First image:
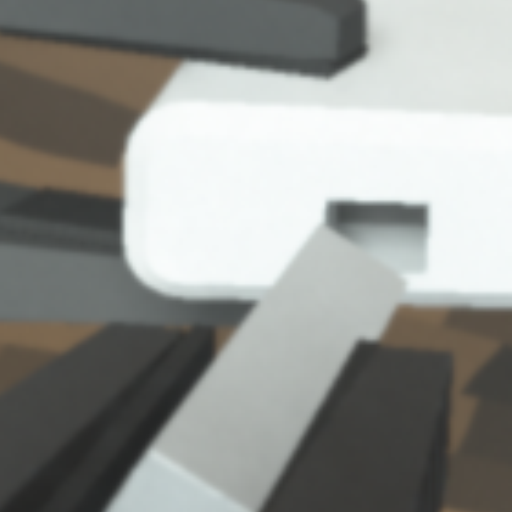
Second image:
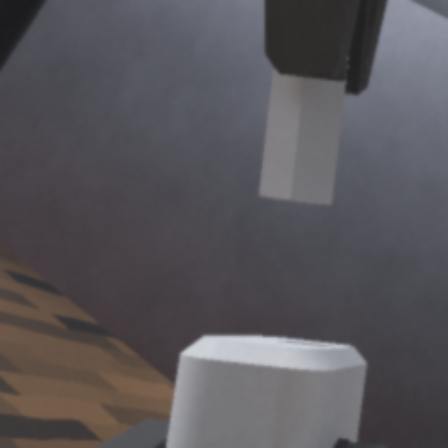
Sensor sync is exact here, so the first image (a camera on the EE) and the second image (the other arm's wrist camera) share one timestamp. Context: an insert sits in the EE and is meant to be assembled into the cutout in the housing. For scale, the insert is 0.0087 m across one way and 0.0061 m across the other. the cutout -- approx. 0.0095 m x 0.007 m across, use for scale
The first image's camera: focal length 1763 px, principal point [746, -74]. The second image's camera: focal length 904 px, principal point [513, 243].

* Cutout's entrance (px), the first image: [376, 237]
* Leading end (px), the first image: [344, 279]
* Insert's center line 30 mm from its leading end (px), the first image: [230, 457]
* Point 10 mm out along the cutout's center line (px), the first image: [367, 278]
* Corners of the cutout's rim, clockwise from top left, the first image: [325, 198], [430, 203], [426, 274], [321, 271]
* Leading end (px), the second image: [295, 201]
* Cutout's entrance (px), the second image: [305, 343]
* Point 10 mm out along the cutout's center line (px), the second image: [314, 275]
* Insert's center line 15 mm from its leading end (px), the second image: [307, 98]
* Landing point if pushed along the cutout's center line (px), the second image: [276, 340]
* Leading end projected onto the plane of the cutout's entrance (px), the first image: [366, 195]

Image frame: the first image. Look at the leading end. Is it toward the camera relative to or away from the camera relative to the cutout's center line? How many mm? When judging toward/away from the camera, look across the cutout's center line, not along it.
Toward, 3.7 mm

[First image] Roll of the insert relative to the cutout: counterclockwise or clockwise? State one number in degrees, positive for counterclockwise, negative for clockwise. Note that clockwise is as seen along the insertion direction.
-30

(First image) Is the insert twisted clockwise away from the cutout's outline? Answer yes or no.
Yes

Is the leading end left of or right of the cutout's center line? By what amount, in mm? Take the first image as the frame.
Left, 1.7 mm

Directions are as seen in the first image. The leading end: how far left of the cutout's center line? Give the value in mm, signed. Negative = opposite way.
1.7

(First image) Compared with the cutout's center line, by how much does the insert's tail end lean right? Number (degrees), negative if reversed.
-8

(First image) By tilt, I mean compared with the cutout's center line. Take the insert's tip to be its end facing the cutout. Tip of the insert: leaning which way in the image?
Right

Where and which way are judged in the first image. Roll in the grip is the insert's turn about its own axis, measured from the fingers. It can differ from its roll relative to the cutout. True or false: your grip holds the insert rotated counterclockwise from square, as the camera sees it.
False

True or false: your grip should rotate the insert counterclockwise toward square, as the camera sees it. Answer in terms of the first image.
True

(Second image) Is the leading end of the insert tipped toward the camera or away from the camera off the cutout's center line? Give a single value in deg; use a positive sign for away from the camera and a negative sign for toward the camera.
8
